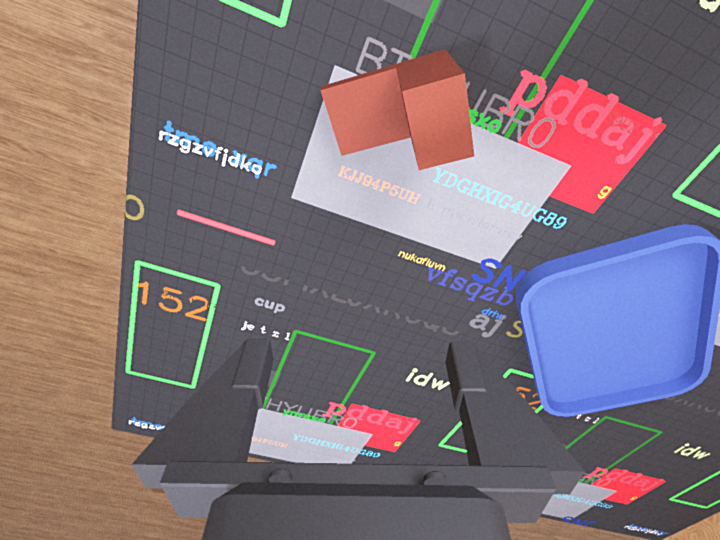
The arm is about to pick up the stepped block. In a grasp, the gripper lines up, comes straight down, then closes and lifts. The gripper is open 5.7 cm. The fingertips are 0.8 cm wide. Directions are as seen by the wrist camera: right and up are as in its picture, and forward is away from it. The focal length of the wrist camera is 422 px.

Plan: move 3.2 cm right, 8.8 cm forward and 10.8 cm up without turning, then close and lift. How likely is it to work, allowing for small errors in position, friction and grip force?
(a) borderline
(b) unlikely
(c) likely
a

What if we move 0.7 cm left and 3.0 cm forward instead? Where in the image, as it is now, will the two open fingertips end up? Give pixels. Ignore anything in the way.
[270, 335] and [413, 337]

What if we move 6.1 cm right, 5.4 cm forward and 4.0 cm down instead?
[431, 415] and [557, 417]

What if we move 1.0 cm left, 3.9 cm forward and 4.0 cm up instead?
[267, 237] and [404, 239]

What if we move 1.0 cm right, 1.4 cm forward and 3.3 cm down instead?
[309, 432] and [467, 434]

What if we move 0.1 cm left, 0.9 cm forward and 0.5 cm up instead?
[273, 331] and [437, 333]

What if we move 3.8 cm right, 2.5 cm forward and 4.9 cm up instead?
[384, 209] and [533, 211]

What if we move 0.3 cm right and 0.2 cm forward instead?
[281, 348] and [453, 351]
